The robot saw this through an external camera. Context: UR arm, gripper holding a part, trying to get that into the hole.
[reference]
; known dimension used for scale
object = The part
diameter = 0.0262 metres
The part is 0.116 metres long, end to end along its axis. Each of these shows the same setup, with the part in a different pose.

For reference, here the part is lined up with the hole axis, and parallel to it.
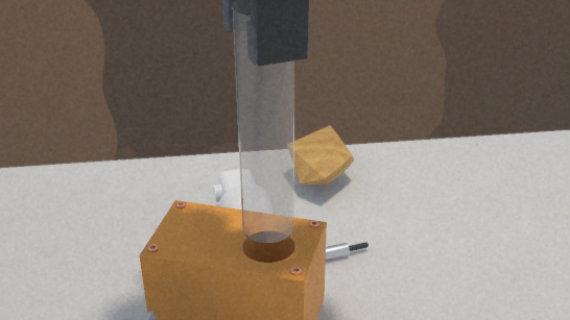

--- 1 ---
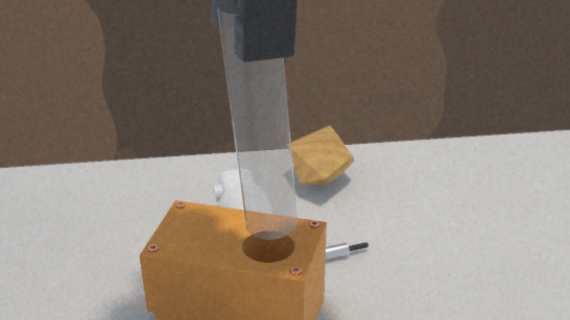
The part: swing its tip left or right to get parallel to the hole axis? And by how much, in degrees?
Left, 4°
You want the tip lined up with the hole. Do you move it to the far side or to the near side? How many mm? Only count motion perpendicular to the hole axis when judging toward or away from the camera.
Near side, 0.7 mm
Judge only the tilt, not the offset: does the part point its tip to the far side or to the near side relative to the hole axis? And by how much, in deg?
Far side, 1°
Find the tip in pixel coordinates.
(271, 225)
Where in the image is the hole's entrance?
(268, 246)
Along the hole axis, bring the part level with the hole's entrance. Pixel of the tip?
(272, 245)

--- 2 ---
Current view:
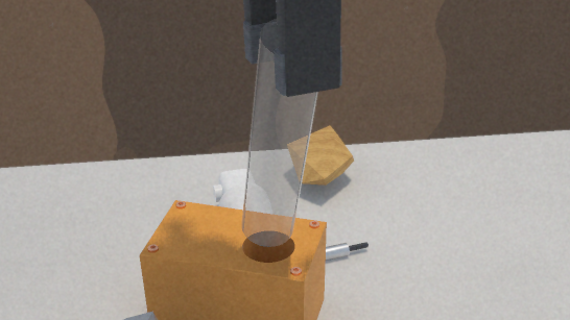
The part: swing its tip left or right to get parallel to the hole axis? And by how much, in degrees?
Right, 6°
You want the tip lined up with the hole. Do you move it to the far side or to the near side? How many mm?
Far side, 3.8 mm
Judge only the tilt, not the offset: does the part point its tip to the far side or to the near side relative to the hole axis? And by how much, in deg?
Far side, 15°
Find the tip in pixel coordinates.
(267, 227)
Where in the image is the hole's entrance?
(268, 246)
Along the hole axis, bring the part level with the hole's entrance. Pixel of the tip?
(267, 250)
